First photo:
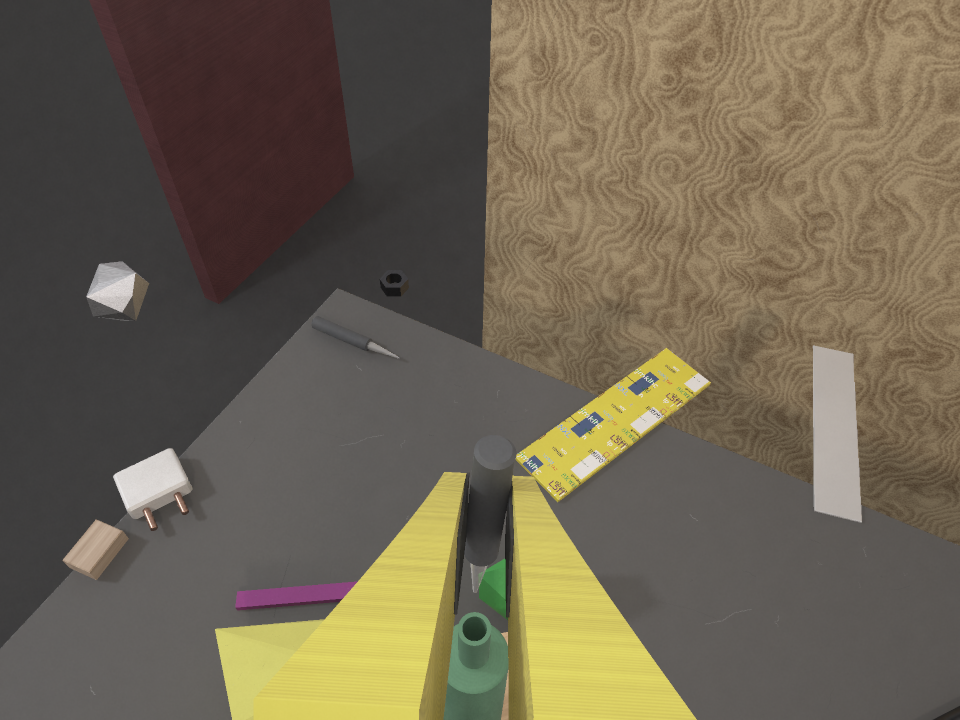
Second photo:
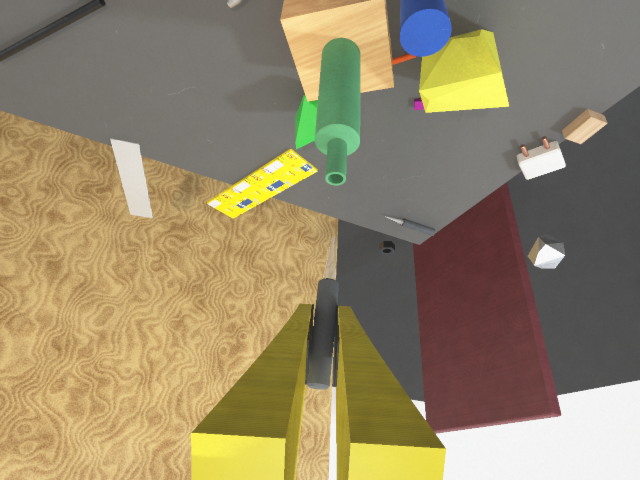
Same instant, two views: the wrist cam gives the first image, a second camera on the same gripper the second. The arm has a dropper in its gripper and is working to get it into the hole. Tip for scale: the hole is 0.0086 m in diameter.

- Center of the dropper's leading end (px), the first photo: [475, 591]
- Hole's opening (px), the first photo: [474, 628]
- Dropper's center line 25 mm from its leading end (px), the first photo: [480, 551]
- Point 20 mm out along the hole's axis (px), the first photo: [475, 607]
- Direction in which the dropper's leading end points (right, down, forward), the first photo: [-0.07, 0.68, 0.73]
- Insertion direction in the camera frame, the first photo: [-0.02, 0.64, 0.77]
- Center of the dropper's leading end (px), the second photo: [333, 236]
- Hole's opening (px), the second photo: [335, 178]
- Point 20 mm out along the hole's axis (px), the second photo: [334, 207]
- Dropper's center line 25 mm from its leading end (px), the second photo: [328, 281]
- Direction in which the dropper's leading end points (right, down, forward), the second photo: [0.11, -0.87, 0.47]
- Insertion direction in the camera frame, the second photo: [0.05, -0.85, 0.52]
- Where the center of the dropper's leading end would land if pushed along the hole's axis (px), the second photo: [336, 175]
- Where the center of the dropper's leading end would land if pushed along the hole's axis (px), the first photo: [473, 636]
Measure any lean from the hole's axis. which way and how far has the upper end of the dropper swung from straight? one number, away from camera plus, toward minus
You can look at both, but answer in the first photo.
+3.2°
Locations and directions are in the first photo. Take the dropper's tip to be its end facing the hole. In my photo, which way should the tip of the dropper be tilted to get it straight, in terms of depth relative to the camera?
Away from the camera
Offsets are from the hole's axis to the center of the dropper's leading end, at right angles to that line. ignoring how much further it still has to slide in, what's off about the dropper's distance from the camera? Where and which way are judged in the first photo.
it's too close
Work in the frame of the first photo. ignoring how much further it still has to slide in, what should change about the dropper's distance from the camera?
make it farther
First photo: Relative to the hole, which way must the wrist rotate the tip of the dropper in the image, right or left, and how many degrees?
Right, 3.0 degrees
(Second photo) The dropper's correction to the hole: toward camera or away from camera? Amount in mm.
Away from camera, 2.7 mm.
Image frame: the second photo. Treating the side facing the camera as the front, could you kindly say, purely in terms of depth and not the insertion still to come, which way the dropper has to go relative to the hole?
Toward the back
